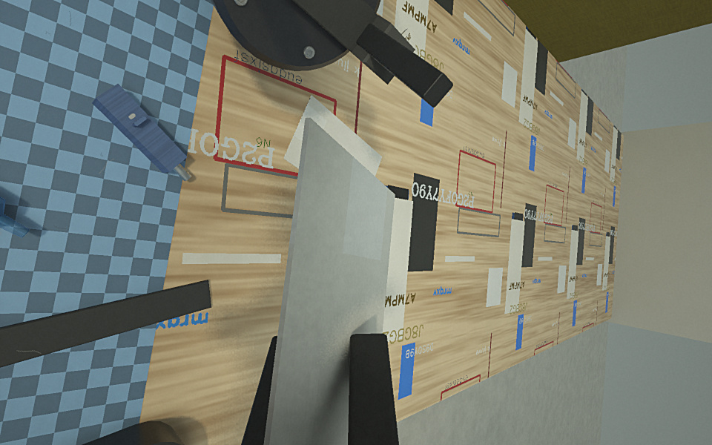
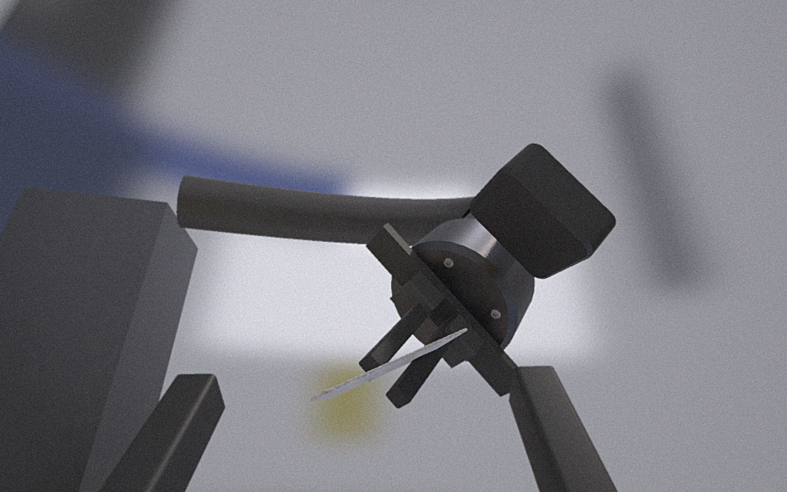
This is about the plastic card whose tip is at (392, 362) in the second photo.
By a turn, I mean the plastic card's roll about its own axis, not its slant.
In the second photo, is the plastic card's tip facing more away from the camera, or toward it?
toward
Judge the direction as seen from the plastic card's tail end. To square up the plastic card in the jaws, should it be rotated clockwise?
yes
